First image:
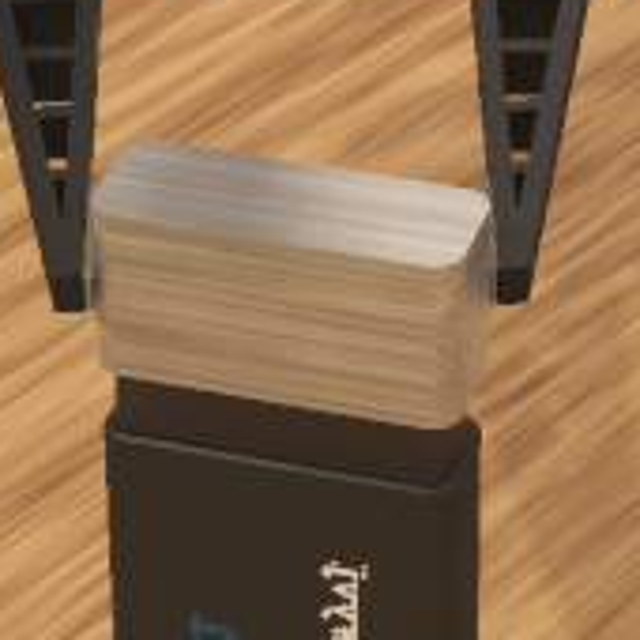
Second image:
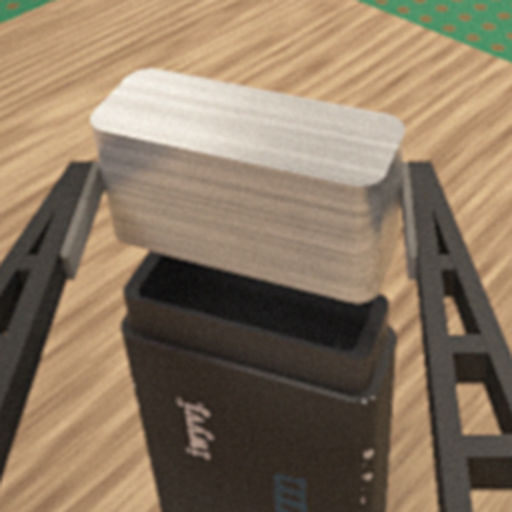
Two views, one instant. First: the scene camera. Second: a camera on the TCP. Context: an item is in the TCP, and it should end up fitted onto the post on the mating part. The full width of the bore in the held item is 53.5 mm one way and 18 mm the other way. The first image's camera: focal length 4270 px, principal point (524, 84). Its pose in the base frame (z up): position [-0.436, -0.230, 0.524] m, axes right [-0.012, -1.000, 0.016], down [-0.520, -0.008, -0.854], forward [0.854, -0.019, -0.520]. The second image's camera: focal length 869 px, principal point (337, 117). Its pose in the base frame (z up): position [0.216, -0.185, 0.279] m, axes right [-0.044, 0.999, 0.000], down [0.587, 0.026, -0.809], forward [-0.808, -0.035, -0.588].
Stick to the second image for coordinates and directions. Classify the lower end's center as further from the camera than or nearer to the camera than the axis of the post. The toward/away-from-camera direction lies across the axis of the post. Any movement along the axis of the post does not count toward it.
Further
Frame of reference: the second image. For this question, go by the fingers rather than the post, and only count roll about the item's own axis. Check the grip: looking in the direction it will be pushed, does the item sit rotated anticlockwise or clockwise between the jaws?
It sits rotated clockwise between the jaws.
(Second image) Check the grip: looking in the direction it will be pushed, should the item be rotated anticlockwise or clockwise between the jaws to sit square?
It should be rotated anticlockwise between the jaws.
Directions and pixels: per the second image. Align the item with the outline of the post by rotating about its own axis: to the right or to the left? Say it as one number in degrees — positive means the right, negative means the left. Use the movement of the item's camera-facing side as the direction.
0
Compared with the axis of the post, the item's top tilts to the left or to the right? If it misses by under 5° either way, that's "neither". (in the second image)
neither
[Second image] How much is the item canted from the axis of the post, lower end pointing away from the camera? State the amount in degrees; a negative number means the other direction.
0
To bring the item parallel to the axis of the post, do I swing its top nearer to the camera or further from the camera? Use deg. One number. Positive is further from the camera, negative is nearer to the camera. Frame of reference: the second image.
0
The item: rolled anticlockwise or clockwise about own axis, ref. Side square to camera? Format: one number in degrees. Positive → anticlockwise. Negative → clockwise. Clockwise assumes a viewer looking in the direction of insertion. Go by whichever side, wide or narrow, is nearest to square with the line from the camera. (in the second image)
-26
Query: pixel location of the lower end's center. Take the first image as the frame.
(292, 363)
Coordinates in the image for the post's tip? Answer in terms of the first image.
(291, 372)
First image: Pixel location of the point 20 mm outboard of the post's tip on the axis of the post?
(289, 263)
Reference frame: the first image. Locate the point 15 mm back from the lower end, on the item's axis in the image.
(291, 280)
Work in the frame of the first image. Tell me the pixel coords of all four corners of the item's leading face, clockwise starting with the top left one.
(137, 294), (494, 355), (455, 435), (89, 371)
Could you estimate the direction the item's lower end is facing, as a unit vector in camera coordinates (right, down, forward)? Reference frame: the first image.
[-0.02, 0.86, 0.52]
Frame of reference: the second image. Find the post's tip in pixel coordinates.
(254, 295)
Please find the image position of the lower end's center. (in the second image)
(255, 236)
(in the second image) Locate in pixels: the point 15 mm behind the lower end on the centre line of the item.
(250, 179)
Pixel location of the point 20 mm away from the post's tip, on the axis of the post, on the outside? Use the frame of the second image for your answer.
(248, 221)
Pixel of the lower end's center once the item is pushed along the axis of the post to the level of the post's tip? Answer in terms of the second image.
(257, 263)
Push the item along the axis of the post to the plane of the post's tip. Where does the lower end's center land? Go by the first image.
(293, 406)
